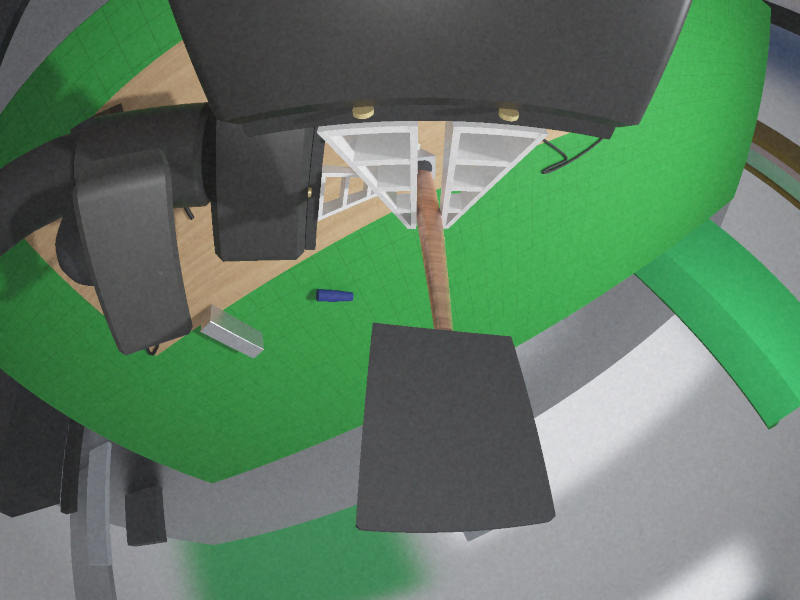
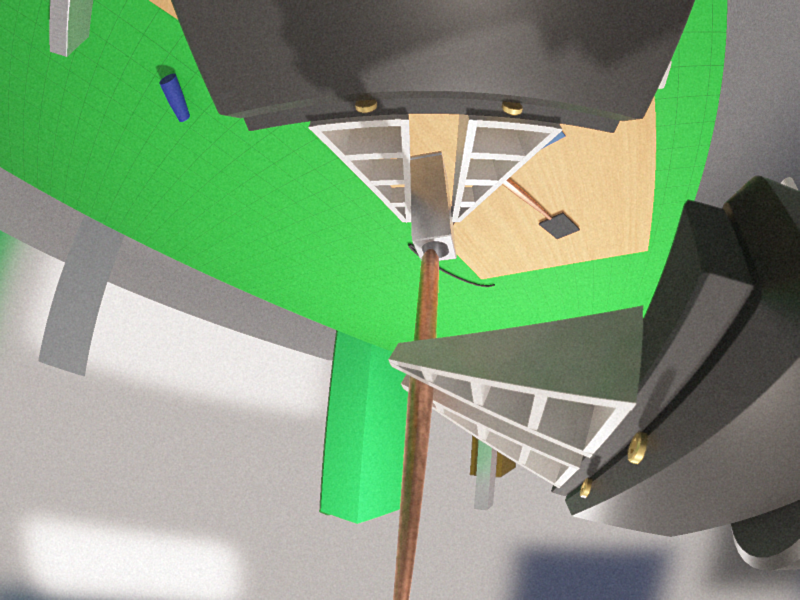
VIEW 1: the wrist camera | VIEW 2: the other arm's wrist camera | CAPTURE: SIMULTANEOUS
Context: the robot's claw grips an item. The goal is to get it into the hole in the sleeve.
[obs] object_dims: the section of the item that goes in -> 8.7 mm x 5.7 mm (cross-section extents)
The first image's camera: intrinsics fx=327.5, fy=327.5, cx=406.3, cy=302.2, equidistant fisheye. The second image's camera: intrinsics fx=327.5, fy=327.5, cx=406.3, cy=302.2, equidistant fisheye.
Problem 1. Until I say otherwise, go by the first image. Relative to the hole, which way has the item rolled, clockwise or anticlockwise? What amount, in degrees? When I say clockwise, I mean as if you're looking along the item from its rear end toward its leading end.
clockwise, 9°
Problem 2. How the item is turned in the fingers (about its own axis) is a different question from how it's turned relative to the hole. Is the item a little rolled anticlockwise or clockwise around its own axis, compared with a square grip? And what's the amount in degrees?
clockwise, 10°
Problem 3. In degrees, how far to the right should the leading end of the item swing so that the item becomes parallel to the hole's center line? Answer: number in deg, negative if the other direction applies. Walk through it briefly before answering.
Leading end at (422, 173)
50 mm back along its center line: (429, 219)
If it were straight, that would be at (481, 212)
The difference has a component of 47.4 px to the left
At about 2.54 px/mm, that's 47.4 / 2.54 = 18.7 mm
Its rear end leans asin(18.7 / 50) = 22° that way, so its leading end points to the right
Answer: -22
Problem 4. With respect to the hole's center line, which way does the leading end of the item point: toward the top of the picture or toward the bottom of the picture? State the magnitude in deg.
up, 2°
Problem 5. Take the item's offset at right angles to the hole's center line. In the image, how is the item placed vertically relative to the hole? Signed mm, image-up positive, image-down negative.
-1.7 mm
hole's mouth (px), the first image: (420, 169)
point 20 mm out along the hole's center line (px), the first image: (440, 181)
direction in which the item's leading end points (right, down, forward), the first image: [0.00, -0.65, 0.76]
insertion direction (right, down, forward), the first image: [-0.38, -0.58, 0.72]
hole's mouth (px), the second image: (435, 250)
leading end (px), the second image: (430, 254)
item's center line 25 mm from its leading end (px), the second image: (427, 312)
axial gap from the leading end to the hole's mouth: 1.4 mm
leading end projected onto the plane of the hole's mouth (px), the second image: (430, 251)
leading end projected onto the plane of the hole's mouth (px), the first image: (421, 172)
